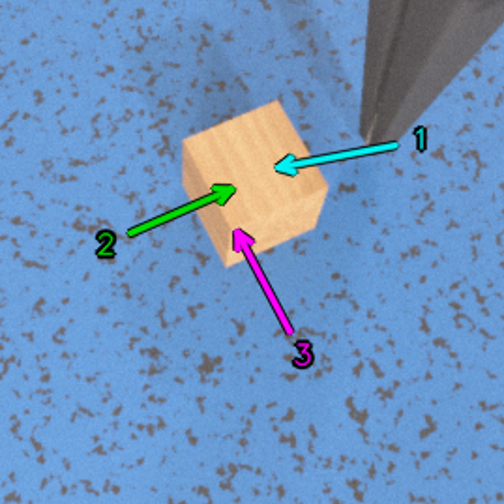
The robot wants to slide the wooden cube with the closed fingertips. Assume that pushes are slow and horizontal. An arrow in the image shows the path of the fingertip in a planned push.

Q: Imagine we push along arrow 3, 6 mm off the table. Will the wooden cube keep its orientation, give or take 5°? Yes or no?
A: No
